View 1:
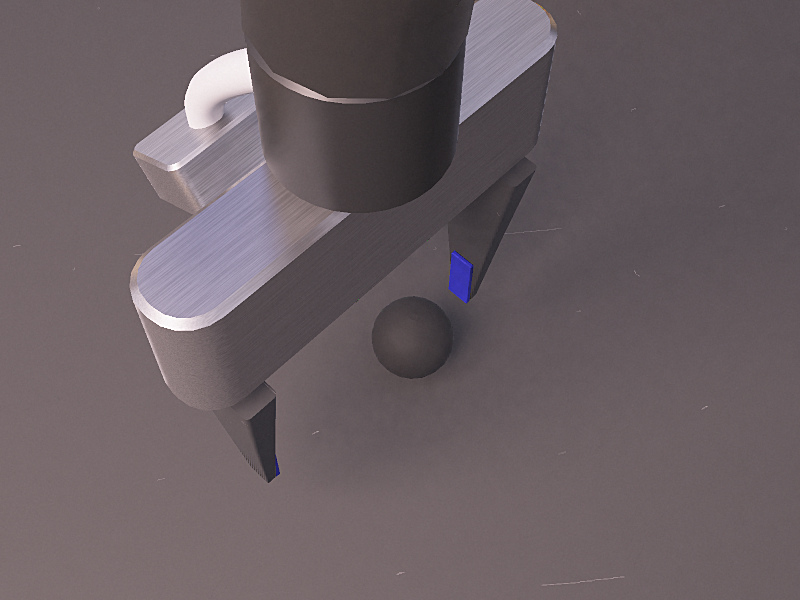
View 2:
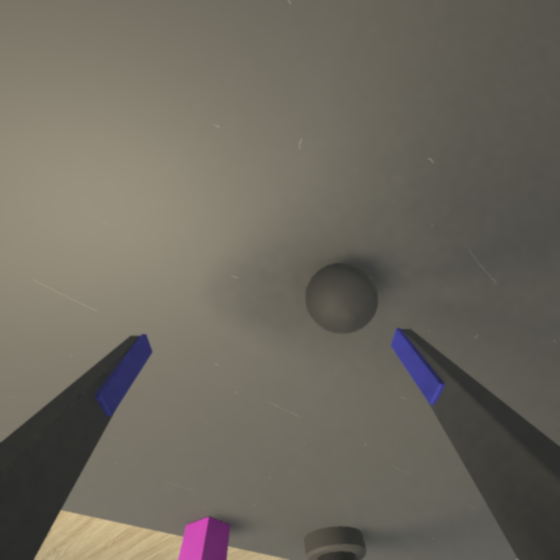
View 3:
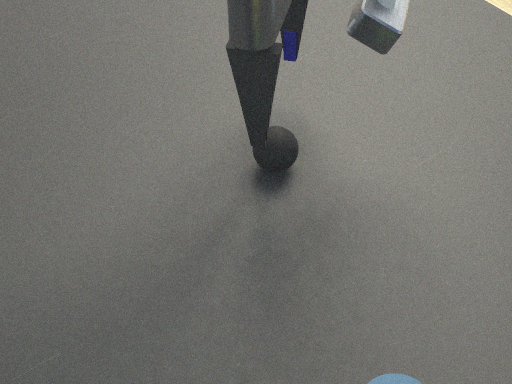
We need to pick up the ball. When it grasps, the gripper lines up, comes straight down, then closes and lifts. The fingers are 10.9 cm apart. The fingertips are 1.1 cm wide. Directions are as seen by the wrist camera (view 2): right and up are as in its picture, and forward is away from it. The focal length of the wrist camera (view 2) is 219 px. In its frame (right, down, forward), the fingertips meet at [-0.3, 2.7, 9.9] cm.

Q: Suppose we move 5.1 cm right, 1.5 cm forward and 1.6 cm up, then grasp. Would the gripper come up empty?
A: No
